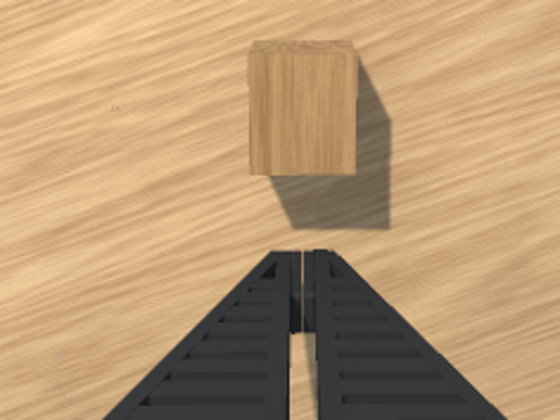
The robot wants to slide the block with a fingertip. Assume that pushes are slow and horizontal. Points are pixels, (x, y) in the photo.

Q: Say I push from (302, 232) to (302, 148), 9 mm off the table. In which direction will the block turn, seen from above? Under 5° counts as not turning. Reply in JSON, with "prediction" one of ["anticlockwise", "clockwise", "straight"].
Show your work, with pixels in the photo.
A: In the photo, it goes mostly up.
The center of mass is at (302, 104).
The push's line passes through the center of mass.
Pushing up, through the center of mass, slides it with almost no turn.
Answer: {"prediction": "straight"}
